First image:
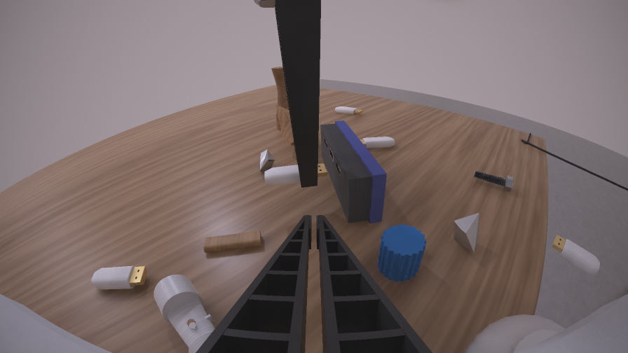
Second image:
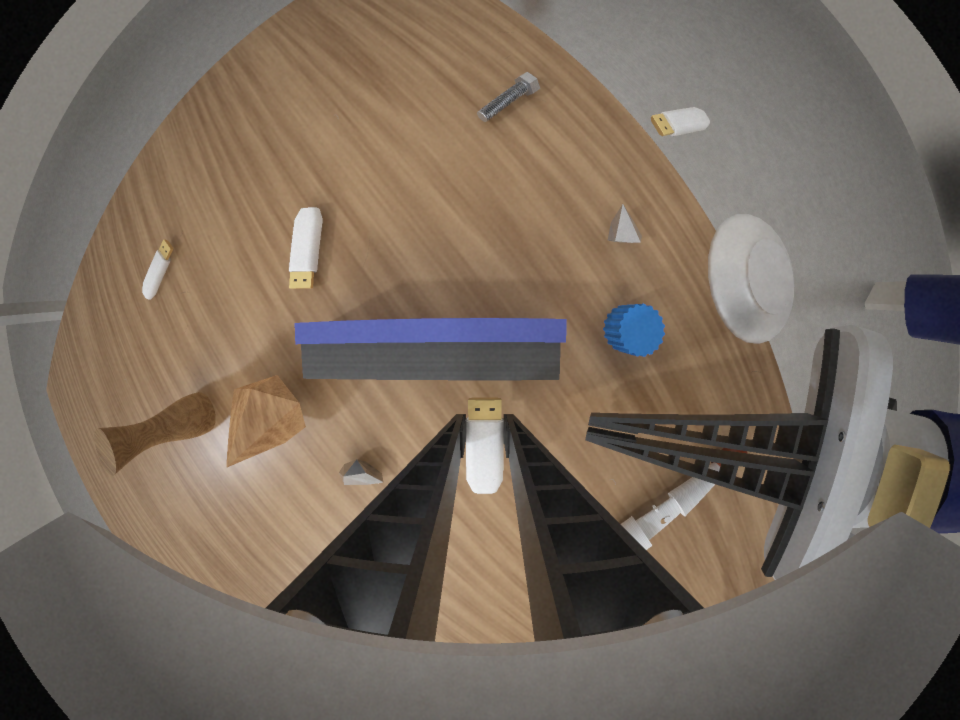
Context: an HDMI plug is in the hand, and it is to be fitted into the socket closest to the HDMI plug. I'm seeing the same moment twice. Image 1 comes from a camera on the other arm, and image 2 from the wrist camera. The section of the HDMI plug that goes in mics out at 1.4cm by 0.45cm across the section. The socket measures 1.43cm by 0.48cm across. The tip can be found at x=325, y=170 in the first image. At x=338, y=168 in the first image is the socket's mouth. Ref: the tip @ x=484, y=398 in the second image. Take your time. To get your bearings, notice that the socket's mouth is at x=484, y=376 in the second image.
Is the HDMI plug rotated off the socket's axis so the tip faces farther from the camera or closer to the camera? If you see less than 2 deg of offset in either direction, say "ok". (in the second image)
ok
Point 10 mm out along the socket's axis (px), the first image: x=324, y=170
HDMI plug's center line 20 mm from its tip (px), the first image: x=298, y=173
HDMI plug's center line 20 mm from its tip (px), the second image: x=484, y=442
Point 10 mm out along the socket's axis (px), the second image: x=484, y=399
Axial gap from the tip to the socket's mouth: 9 mm
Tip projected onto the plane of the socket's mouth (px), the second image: x=484, y=376
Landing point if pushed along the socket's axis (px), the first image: x=338, y=168
